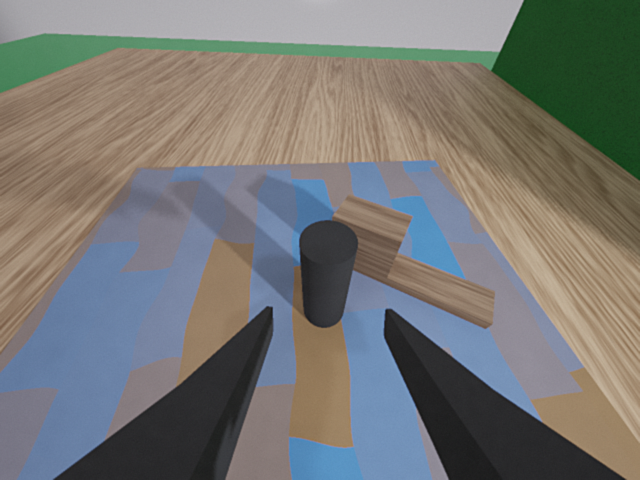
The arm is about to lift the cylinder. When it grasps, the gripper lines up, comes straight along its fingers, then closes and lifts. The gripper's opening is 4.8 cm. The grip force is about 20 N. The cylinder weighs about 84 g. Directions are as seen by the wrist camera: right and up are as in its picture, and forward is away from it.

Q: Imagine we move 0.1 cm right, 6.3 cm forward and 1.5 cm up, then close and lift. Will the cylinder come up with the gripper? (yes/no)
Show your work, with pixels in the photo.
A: Open fingertips: [291, 267] and [360, 269]
Their height above the table: 6.4 cm
Way in: clear.
The fingers overlap it by 2.7 cm from their tips.
Width at the pads: 3.5 cm
Once gripped, the pads press on it head-on.
Weight: about 84 g
Center of mass: [325, 280]
The pads can hold that.
Answer: yes

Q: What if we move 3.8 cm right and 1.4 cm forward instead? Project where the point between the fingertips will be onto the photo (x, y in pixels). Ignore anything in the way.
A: [406, 311]

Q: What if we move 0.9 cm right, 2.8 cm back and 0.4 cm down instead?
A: [359, 361]

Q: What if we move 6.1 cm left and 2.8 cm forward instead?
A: [214, 303]

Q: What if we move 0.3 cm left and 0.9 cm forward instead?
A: [322, 314]

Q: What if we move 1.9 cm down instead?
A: [328, 364]

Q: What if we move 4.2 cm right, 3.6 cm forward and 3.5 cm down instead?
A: [399, 360]

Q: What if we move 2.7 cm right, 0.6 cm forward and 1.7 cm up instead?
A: [386, 278]

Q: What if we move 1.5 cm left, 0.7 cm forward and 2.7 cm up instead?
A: [295, 256]
